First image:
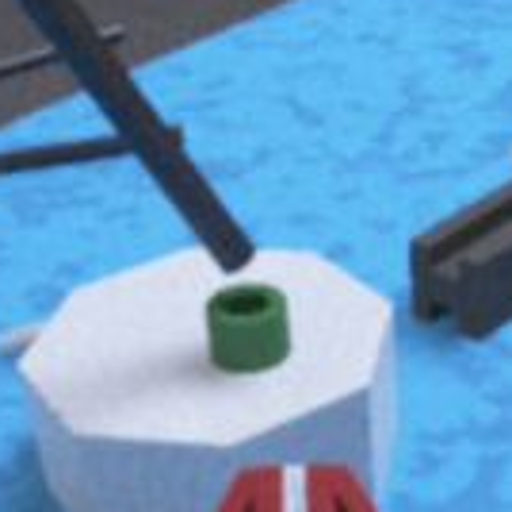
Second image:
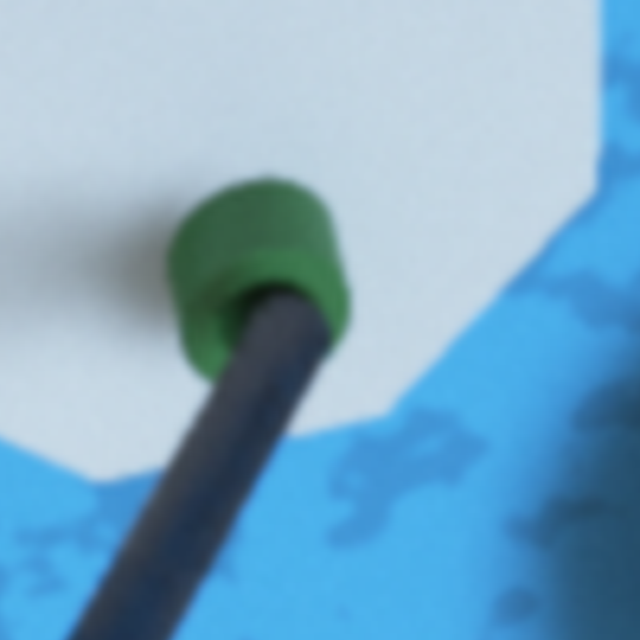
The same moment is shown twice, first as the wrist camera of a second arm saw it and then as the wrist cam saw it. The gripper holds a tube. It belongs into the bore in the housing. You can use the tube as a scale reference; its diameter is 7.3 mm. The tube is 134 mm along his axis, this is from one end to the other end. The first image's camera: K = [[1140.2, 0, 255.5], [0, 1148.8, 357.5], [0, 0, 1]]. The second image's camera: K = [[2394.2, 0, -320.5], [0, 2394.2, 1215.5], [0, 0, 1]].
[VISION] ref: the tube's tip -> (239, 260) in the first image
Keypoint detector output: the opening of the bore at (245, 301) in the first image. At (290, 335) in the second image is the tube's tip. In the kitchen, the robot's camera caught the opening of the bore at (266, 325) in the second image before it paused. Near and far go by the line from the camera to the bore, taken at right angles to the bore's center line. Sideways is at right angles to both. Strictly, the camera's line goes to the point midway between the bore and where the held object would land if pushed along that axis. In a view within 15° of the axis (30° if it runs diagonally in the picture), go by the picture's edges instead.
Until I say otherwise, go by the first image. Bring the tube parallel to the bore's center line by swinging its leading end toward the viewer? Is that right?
Yes

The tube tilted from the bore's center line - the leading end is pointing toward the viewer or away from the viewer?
Away

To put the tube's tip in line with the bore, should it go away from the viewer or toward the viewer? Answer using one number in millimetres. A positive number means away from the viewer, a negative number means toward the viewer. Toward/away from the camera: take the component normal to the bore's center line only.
-3.8

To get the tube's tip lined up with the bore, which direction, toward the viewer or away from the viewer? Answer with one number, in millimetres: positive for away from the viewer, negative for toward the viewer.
-3.8

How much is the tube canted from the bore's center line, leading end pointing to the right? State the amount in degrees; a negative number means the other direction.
26

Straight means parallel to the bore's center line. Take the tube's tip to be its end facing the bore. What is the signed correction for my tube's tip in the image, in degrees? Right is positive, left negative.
-26°
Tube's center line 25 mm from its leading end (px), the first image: (157, 150)
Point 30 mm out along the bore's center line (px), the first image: (224, 140)
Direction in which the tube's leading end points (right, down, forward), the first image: [0.53, 0.67, 0.52]
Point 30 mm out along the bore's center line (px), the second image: (315, 566)
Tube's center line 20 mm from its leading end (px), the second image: (212, 475)
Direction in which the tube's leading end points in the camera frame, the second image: [0.44, -0.74, 0.50]
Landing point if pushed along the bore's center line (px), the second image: (280, 288)
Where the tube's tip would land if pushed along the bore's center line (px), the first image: (243, 291)

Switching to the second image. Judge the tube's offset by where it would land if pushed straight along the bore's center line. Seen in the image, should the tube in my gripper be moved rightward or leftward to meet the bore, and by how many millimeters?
Leftward, 1.8 mm
